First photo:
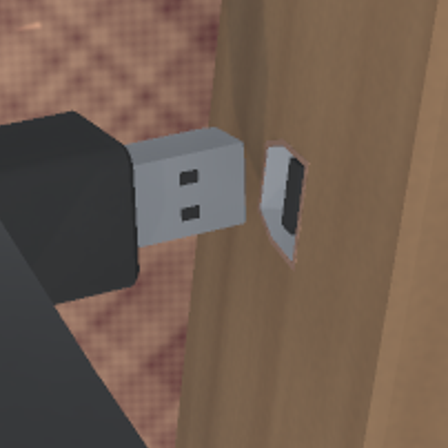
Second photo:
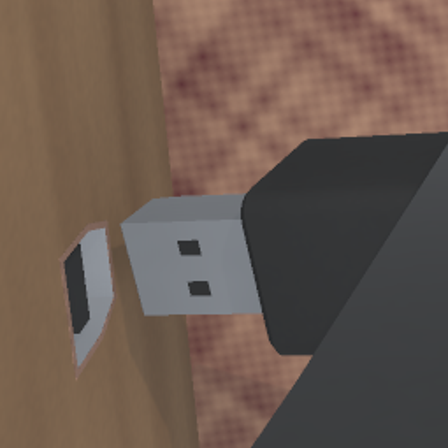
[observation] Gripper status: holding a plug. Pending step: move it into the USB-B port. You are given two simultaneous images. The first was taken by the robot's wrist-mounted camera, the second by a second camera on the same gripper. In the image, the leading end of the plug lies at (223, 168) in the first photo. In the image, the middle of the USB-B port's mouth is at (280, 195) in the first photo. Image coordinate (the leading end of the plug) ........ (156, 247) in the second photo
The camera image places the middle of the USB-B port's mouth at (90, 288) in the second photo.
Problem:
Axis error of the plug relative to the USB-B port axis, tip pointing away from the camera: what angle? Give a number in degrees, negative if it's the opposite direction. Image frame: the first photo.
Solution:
11
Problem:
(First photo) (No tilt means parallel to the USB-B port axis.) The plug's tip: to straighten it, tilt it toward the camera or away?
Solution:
Toward, by 11°.
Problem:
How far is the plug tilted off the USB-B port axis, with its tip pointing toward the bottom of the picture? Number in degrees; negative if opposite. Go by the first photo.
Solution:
-13
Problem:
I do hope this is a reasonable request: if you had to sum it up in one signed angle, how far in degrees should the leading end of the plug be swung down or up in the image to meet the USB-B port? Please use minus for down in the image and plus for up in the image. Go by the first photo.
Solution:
-13°
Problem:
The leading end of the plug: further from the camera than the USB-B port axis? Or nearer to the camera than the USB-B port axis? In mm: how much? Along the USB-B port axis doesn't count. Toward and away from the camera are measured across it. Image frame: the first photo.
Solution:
Further, 6 mm
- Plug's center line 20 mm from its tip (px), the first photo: (25, 212)
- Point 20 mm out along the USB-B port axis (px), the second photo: (356, 279)
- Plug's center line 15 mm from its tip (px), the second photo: (324, 242)
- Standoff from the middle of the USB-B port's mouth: 3 mm
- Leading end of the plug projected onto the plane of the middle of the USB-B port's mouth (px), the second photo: (118, 248)
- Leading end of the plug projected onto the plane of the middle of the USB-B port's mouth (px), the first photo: (255, 169)
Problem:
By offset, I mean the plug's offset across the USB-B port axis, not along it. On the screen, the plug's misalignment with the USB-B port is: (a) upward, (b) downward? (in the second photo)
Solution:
(a) upward
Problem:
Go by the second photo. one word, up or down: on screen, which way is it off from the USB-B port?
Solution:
up
